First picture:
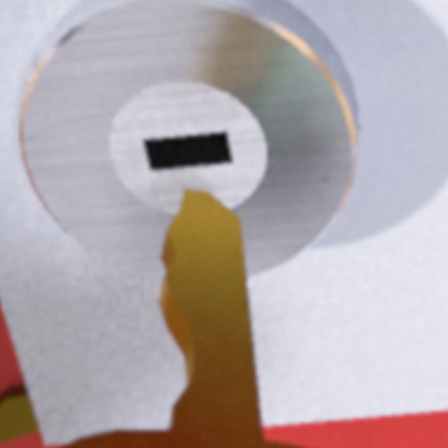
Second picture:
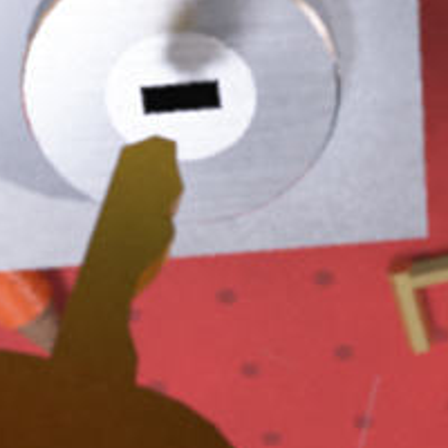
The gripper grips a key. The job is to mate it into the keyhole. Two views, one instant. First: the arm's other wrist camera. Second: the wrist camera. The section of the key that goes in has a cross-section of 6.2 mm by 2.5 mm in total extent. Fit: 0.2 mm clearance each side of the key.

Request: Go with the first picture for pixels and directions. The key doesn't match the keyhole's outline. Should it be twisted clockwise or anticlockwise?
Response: anticlockwise
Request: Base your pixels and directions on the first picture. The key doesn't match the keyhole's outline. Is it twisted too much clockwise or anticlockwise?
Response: clockwise
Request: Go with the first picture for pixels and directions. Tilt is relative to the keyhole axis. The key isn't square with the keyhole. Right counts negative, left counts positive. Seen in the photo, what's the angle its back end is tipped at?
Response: -7.5°
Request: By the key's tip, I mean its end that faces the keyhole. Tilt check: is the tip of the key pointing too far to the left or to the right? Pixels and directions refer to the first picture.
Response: left
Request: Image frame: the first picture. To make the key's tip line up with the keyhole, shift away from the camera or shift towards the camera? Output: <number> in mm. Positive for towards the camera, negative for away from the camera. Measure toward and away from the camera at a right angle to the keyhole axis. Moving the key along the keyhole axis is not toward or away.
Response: -0.3
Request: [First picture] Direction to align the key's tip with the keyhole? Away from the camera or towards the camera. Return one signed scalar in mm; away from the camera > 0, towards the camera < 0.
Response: 0.3
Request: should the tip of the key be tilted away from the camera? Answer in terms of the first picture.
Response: no
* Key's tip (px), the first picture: (194, 204)
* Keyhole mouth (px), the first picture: (188, 151)
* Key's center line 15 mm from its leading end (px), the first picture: (202, 325)
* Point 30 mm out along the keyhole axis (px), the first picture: (141, 397)
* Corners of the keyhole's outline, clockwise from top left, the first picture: (142, 138), (227, 130), (233, 163), (150, 171)
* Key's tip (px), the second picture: (162, 149)
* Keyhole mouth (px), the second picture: (180, 97)
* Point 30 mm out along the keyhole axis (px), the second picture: (169, 331)
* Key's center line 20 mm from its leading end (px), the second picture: (113, 308)
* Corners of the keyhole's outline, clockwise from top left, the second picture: (138, 85), (219, 78), (222, 109), (142, 116)
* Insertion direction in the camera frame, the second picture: [0.01, -0.60, 0.80]
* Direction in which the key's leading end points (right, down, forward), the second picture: [0.14, -0.59, 0.79]
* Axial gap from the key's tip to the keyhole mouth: 7.6 mm
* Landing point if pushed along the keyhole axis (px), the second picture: (166, 98)
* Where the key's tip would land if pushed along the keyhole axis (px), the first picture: (203, 150)
